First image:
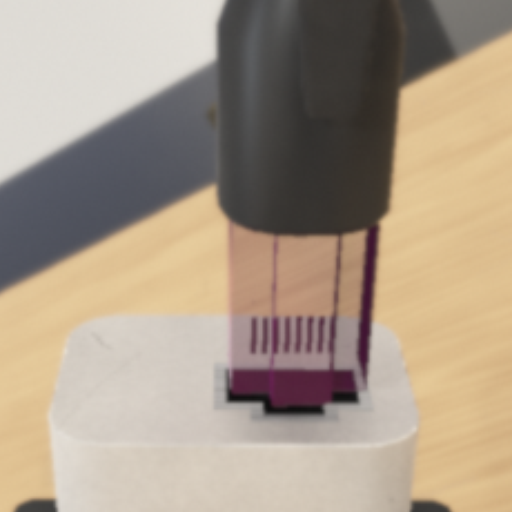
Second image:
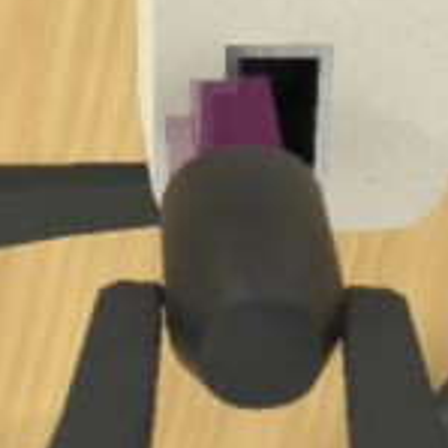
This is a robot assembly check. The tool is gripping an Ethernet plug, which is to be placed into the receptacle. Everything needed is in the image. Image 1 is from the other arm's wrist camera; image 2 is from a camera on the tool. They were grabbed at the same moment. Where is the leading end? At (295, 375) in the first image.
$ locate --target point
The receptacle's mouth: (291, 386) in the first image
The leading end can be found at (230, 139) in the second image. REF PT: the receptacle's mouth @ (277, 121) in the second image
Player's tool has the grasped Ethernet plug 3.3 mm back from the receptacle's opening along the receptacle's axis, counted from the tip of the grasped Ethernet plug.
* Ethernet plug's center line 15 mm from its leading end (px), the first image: (302, 207)
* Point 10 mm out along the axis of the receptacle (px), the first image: (295, 282)
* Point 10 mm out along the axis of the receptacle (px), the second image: (292, 172)
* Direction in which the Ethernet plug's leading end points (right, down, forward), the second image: [-0.09, -0.55, 0.83]
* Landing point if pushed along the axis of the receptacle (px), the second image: (226, 123)
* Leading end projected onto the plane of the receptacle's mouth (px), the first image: (294, 408)

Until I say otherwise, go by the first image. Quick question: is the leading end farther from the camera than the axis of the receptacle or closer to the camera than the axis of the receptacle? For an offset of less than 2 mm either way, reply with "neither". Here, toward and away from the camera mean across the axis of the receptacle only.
Closer

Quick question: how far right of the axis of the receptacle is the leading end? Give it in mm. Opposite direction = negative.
0

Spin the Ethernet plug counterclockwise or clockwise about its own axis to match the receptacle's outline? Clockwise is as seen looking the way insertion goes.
Clockwise

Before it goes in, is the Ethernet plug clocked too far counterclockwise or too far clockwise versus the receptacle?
counterclockwise

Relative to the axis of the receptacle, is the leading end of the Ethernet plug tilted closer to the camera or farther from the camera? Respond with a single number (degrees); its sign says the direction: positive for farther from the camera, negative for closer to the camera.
2

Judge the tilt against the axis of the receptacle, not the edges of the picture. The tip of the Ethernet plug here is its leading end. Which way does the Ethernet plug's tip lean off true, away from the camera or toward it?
Away

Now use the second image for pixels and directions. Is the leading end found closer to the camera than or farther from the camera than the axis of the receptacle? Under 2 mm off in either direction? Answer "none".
none

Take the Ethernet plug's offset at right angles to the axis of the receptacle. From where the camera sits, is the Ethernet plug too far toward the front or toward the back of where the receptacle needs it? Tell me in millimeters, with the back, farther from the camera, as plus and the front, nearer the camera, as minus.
-1 mm

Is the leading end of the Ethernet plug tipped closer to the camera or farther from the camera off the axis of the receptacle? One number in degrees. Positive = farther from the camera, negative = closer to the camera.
1
